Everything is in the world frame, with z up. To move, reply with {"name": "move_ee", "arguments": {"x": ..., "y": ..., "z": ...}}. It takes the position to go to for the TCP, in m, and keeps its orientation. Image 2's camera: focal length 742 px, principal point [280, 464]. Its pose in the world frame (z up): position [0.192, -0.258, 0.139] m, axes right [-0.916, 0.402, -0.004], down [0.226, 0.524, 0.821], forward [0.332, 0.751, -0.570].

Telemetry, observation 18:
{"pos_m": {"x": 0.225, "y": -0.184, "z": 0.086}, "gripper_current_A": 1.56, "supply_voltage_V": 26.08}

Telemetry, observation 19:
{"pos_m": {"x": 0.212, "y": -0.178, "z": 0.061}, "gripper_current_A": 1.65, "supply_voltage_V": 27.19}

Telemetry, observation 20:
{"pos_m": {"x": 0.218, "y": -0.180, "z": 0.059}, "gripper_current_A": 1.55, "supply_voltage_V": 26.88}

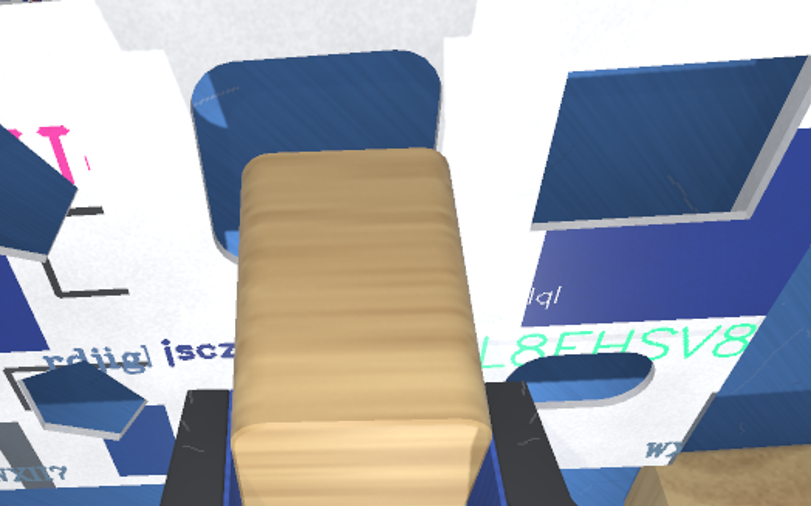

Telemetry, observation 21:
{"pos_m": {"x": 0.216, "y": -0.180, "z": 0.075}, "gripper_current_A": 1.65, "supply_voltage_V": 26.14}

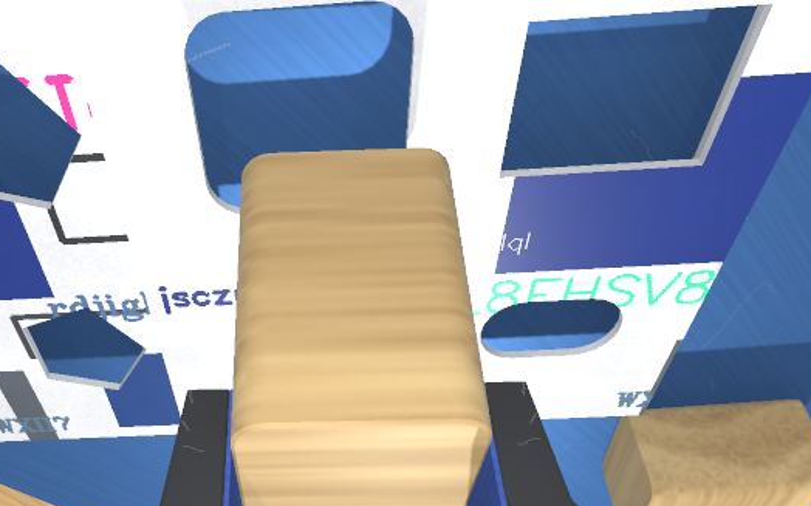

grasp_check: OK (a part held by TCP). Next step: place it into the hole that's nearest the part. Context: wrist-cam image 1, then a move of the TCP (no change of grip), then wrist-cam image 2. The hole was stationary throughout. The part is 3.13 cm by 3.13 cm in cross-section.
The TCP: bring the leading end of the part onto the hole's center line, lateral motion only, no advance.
{"name": "move_ee", "arguments": {"x": 0.219, "y": -0.189, "z": 0.075}}
